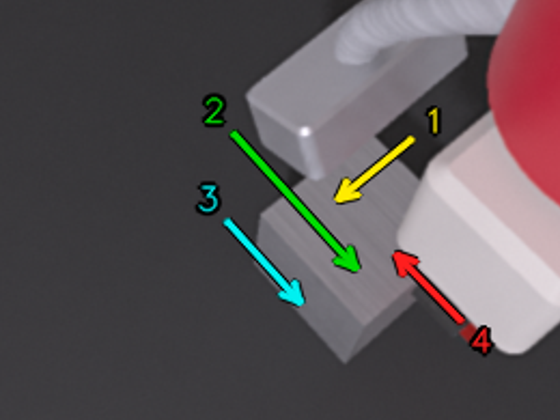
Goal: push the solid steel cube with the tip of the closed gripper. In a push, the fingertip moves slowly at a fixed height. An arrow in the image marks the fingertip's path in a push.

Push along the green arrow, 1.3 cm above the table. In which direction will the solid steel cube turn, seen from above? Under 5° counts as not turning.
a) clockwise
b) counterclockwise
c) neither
c
